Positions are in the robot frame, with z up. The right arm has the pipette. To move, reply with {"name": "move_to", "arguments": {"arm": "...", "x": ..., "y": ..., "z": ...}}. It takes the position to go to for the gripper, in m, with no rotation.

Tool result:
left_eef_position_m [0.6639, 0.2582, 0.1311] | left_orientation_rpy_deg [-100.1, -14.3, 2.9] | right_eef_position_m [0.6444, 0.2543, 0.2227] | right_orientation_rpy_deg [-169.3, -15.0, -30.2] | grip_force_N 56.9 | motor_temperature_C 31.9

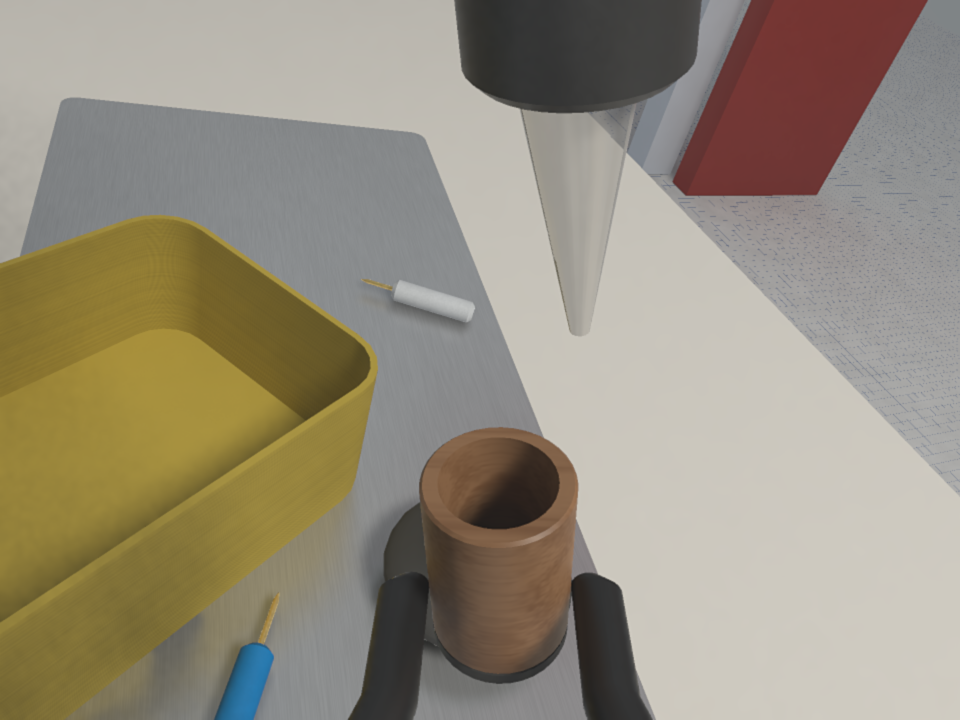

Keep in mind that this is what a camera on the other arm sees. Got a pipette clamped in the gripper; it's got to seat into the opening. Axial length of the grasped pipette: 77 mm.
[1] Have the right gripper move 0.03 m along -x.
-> {"name": "move_to", "arguments": {"arm": "right", "x": 0.6144, "y": 0.2543, "z": 0.2227}}
